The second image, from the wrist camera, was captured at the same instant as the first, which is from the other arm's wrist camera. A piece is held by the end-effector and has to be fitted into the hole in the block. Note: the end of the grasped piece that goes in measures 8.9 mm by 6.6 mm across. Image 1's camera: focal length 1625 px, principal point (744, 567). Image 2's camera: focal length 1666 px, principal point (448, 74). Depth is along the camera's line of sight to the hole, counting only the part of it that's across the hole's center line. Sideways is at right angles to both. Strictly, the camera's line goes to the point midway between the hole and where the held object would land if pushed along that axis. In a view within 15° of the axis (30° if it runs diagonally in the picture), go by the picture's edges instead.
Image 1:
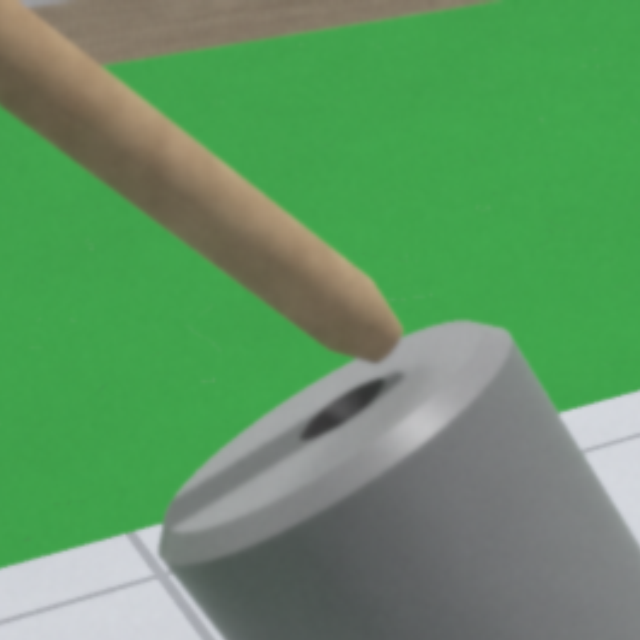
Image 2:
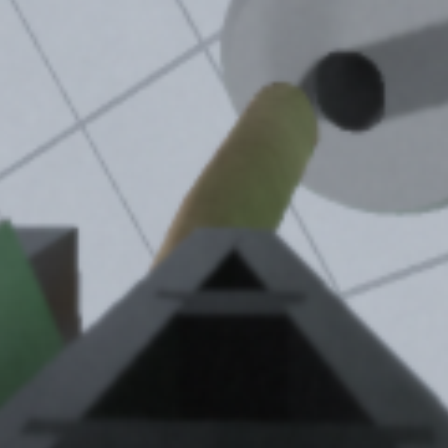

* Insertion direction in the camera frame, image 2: [0.26, -0.46, 0.85]
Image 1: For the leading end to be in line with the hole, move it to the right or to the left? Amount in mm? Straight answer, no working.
6.2 mm left
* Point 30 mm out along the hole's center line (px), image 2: (252, 240)
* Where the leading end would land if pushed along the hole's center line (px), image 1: (405, 372)
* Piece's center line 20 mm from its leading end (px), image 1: (190, 192)
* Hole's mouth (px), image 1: (343, 408)
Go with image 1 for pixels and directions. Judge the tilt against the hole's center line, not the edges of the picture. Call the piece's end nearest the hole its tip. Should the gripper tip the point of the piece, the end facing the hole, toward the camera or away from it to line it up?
Toward the camera
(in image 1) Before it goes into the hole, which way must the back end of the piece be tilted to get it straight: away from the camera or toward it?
The back end must be tilted 10° away from the camera.
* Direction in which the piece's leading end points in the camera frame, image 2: [0.03, -0.20, 0.98]
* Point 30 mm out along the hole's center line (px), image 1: (128, 95)
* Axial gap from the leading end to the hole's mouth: 3.2 mm
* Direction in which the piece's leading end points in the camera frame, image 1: [0.64, 0.51, 0.57]
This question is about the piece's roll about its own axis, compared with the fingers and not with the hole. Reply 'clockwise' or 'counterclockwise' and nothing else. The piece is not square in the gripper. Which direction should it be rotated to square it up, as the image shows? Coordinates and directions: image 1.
clockwise
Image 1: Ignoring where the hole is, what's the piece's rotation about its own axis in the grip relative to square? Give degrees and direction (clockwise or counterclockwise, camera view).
20° counterclockwise
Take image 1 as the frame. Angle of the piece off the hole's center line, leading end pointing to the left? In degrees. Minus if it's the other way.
-19
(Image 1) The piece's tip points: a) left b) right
b
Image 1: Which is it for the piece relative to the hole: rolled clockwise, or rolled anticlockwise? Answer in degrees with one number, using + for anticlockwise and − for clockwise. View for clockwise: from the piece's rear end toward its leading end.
20
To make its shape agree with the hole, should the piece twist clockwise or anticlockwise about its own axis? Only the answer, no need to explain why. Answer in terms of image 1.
Clockwise
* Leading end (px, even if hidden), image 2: (289, 113)
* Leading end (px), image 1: (385, 341)
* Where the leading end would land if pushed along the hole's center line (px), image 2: (299, 100)
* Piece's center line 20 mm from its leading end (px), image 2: (263, 159)
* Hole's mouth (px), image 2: (350, 91)
